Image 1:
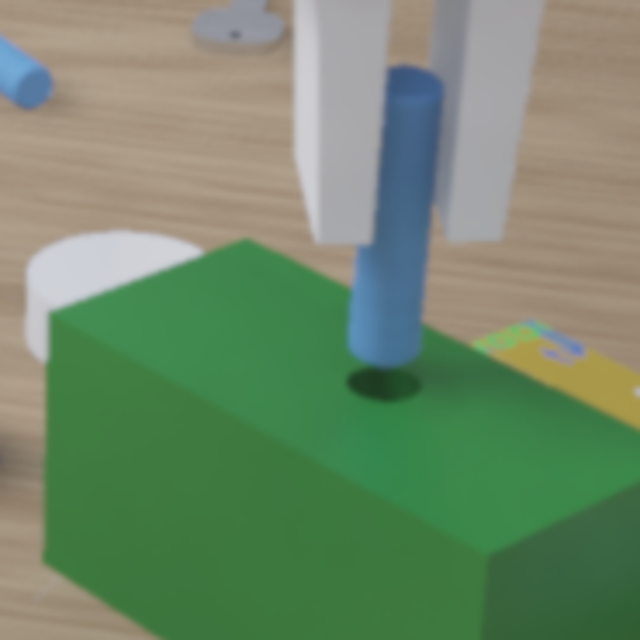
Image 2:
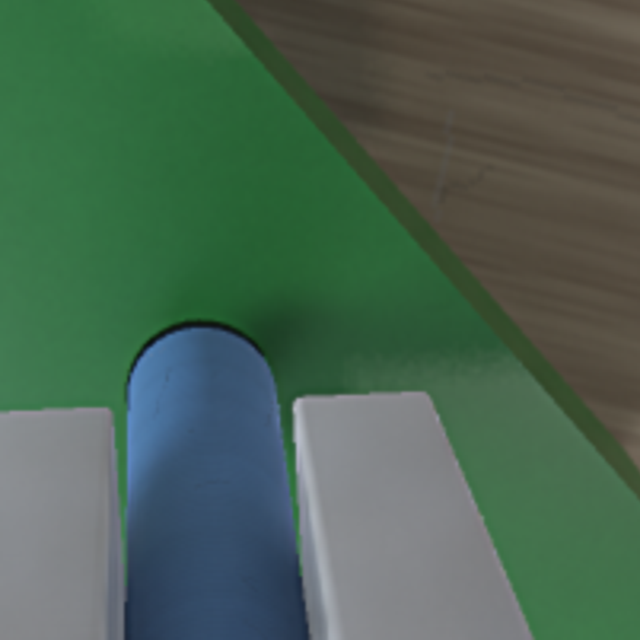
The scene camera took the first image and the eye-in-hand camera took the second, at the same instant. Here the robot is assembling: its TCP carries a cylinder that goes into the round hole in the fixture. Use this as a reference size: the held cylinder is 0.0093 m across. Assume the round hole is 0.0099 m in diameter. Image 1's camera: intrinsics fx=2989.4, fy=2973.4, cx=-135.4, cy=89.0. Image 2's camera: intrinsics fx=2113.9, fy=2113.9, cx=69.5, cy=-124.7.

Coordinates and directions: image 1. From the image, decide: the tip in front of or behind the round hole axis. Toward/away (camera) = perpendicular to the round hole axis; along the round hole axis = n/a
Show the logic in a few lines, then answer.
Image 1: tip at [383, 348], round hole at [383, 384]
Image 2: tip at [201, 391], round hole at [200, 393]
Let g be the gap along the axis, d the offset away from image 1's camera, and s the offset to the right in image 1
s ≈ -0.3 mm
In image 1 it looks 4.7 mm out along the axis: 0.88 g + 0.48 d = 4.7
In image 2 it looks -0.1 mm out along the axis: 0.29 g - 0.93 d + 0.22 s = -0.1
Solving: g = 4.5 mm, d = 1.5 mm
Final answer: behind

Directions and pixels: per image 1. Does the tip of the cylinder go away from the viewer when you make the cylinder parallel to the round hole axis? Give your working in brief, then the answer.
Tip at [383, 348]
30 mm back along its center line: [400, 159]
If it were straight, that would be at [398, 142]
The difference has a component of 14.3 px toward the viewer
At about 3.16 px/mm, that's 14.3 / 3.16 = 4.5 mm
Its back end leans asin(4.5 / 30) = 9° that way, so its tip points away from the viewer
Final answer: no

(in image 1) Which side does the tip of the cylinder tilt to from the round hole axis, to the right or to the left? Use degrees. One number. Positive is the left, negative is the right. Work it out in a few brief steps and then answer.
Tip at [383, 348]
30 mm back along its center line: [400, 159]
If it were straight, that would be at [398, 142]
The difference has a component of 3.6 px to the right
At about 7.95 px/mm, that's 3.6 / 7.95 = 0.5 mm
Its back end leans asin(0.5 / 30) = 1° that way, so its tip points to the left
Final answer: +1
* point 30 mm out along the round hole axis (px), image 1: [397, 179]
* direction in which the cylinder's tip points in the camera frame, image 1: [0.02, 0.85, 0.53]
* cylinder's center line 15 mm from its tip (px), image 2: [208, 507]
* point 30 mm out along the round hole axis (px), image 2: [219, 563]
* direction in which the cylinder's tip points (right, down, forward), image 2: [0.03, -0.20, 0.98]
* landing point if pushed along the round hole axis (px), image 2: [199, 371]
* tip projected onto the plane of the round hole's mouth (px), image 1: [381, 378]
